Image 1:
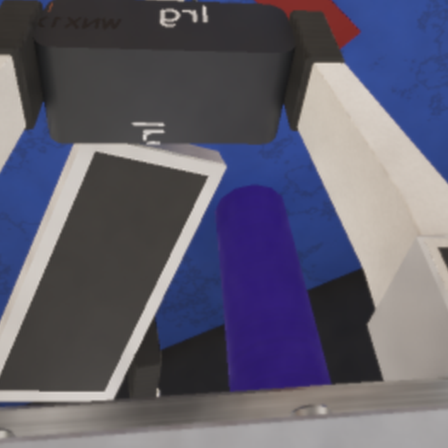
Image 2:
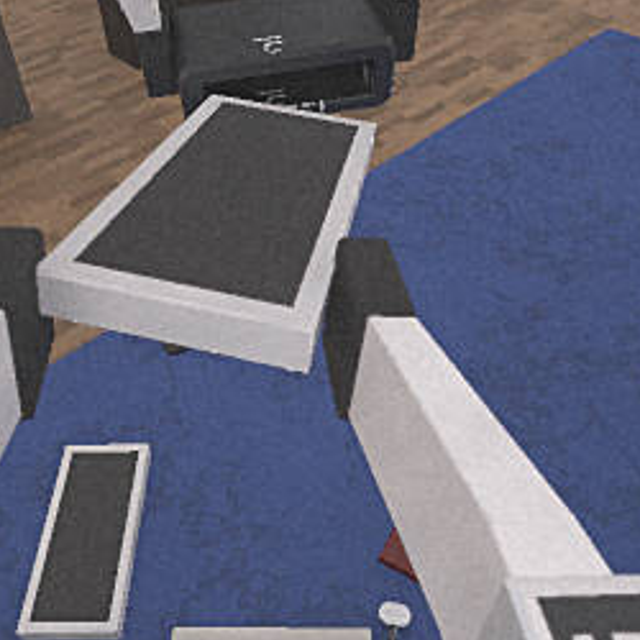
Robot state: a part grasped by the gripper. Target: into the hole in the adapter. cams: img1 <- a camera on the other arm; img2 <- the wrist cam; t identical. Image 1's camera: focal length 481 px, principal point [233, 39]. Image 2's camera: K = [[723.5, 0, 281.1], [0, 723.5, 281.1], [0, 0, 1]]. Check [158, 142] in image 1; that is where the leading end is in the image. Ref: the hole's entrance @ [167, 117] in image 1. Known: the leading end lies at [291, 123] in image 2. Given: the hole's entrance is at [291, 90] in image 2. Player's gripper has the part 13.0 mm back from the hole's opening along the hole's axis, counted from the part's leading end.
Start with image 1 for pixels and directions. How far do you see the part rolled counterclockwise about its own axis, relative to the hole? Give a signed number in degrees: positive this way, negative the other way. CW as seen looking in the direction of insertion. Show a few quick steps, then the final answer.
Across its leading end, its midline runs from [87, 125] to [221, 157]
Matched to the hole, that would run from [87, 120] to [224, 163]
So it's rolled about 9° clockwise
So: -9

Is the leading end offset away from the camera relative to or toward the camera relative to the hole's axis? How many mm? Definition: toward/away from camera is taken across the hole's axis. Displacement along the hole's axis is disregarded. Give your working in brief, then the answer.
Image 1: leading end at [158, 142], hole at [167, 117]
Image 2: leading end at [291, 123], hole at [291, 90]
Let g be the gap along the axis, d the offset away from image 1's camera, and s the offset to the right in image 1
s ≈ -2.4 mm
In image 1 it looks 7.9 mm out along the axis: 0.72 g - 0.69 d - 0.01 s = 7.9
In image 2 it looks 8.7 mm out along the axis: 0.58 g + 0.79 d + 0.21 s = 8.7
Solving: g = 13.0 mm, d = 2.1 mm
So: away, 2.1 mm

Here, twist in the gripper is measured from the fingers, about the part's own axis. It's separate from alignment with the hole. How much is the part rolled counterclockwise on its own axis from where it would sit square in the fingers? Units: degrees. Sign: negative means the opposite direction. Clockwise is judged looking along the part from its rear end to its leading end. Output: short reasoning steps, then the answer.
Across its leading end, its midline runs from [87, 125] to [221, 157]
Square in the fingers, that would run from [87, 124] to [222, 158]
So it's rolled about 2° clockwise
So: -2

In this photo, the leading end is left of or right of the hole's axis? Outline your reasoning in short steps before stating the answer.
Leading end at [158, 142], hole at [167, 117]
Gap along the axis ≈ 13.0 mm
Pushed straight in, it lands at [159, 112]
Its miss has a component of 8.2 px left
Scale that way ≈ 3.38 px/mm
Offset = 8.2 / 3.38 = 2.4 mm
So: left

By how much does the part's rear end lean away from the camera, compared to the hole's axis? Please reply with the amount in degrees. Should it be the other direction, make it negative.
-20

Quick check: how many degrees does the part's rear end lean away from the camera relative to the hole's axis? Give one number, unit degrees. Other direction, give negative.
-20

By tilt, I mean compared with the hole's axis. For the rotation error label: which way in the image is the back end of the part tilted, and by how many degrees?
Left, 21°

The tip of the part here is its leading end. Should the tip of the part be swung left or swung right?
It should be swung left.
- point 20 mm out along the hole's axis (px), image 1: [165, 162]
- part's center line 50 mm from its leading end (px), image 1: [101, 269]
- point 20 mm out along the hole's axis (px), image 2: [305, 131]
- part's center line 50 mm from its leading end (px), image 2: [249, 193]
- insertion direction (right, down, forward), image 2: [-0.18, -0.74, 0.65]
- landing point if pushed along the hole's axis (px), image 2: [283, 97]

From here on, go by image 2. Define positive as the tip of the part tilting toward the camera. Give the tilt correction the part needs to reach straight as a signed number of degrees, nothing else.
24

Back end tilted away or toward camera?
toward

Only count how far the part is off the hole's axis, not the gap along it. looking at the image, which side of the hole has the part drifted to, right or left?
left

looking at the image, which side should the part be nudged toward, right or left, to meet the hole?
right
